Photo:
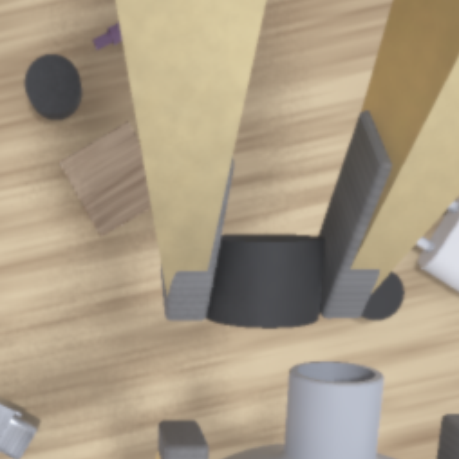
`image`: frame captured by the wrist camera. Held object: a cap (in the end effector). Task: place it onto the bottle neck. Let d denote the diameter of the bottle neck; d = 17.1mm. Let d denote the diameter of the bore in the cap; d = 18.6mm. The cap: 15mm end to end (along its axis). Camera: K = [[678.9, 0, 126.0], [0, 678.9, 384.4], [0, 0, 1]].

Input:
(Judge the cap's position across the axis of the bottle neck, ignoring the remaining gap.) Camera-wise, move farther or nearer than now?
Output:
Nearer
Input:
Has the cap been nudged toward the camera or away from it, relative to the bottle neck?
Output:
Away from it
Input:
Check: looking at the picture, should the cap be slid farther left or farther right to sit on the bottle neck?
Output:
Farther right
